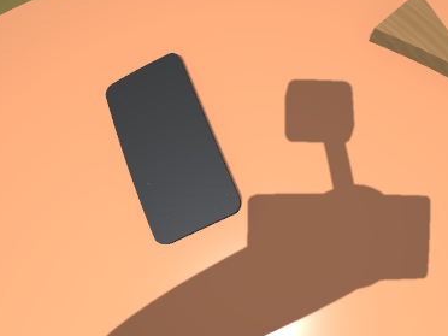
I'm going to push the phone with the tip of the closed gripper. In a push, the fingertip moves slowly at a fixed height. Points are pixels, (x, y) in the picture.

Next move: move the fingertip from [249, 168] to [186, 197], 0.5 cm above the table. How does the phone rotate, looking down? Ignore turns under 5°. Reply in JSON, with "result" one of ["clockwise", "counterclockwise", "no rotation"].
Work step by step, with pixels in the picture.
In the picture, it goes mostly left.
The center of mass is at [166, 142].
The push's line passes below the center of mass.
Pushing left, below the center of mass, turns it clockwise.
Answer: {"result": "clockwise"}
